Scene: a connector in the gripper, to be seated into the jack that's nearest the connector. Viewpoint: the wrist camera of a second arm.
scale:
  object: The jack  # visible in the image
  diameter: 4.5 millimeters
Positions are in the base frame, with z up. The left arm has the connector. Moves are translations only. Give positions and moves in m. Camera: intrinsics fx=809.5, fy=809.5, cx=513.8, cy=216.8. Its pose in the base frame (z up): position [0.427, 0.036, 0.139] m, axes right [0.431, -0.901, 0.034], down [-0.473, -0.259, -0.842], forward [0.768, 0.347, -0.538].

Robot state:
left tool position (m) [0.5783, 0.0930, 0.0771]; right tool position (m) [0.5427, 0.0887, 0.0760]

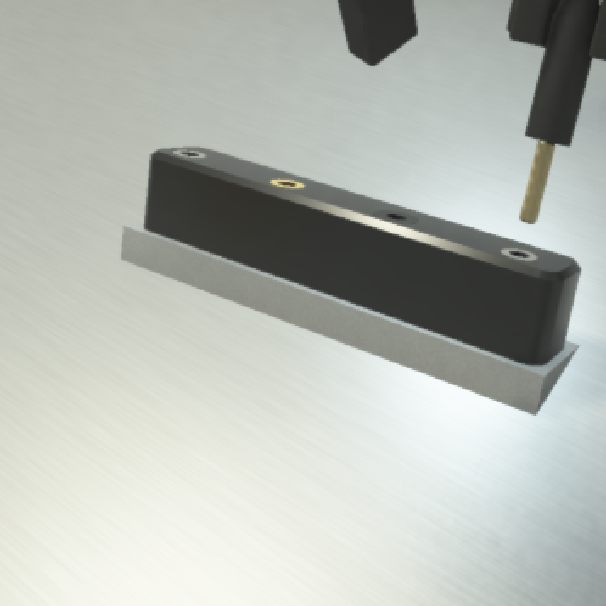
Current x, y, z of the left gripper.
[0.5783, 0.0930, 0.0771]
